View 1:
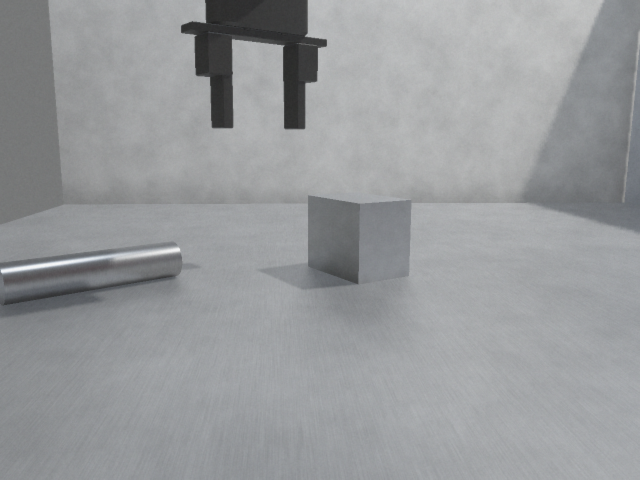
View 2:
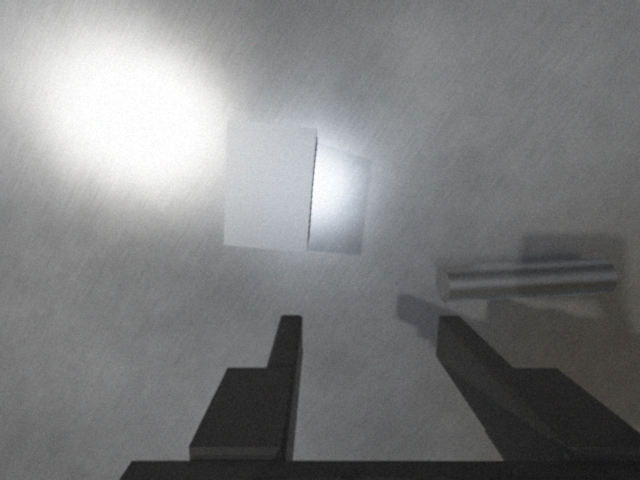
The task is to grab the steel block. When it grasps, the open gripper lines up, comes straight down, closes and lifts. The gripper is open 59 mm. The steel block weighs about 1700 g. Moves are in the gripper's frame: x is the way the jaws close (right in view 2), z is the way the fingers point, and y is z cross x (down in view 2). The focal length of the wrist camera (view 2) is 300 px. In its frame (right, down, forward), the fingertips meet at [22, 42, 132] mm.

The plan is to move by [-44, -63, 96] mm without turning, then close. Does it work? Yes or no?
No

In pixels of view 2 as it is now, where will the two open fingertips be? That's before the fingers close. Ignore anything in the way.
[248, 187] and [330, 187]

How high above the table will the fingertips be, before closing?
18 mm
